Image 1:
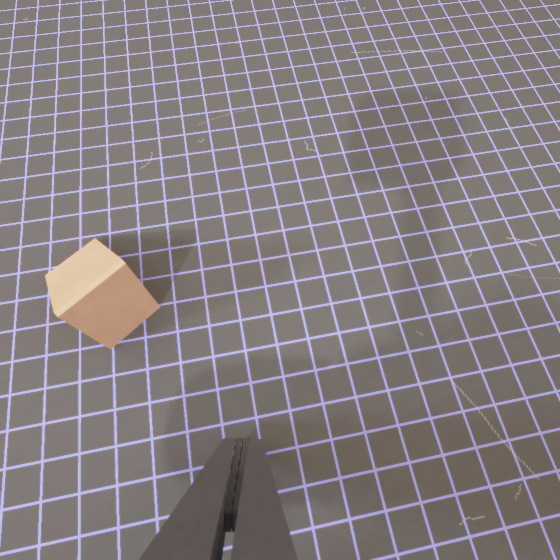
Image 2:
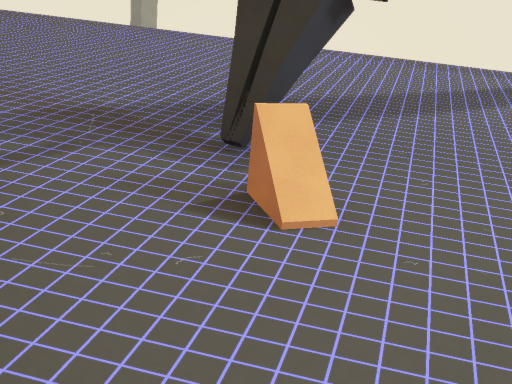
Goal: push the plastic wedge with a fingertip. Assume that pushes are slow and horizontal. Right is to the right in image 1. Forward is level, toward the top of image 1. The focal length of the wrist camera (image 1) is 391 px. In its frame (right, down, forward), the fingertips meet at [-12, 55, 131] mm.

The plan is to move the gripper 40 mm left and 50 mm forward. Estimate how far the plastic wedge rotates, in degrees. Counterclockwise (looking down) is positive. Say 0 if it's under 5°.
11

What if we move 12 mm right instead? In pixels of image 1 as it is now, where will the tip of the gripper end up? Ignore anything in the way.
[279, 445]
